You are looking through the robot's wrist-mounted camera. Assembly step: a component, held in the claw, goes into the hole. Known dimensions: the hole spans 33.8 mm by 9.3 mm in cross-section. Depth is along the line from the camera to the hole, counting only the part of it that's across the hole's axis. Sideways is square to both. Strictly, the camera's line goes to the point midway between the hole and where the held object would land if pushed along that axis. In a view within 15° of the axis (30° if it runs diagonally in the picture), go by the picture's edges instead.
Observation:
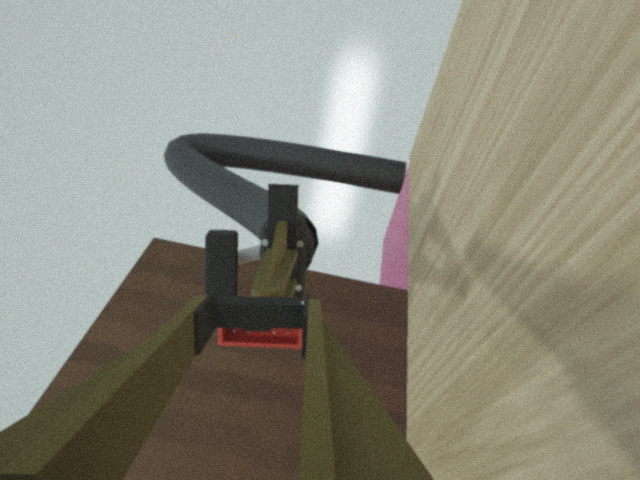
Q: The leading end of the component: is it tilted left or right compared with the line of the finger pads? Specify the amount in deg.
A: left, 4.3°
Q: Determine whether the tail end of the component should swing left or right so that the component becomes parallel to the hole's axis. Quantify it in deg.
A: left, 1.1°
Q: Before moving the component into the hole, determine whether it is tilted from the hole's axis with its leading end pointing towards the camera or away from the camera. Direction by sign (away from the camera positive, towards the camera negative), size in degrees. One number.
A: +10.6
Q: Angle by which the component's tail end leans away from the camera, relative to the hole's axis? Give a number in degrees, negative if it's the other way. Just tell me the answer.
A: -10.6
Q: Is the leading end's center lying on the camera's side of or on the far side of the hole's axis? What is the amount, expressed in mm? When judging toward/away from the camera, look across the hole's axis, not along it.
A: camera's side, 14 mm
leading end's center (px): (261, 306)
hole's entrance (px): (260, 333)
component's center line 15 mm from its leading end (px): (258, 315)
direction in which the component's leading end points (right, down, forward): [-0.08, -0.04, 1.00]
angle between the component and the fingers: 10.6°
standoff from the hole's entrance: 4 mm
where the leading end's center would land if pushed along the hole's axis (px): (262, 302)
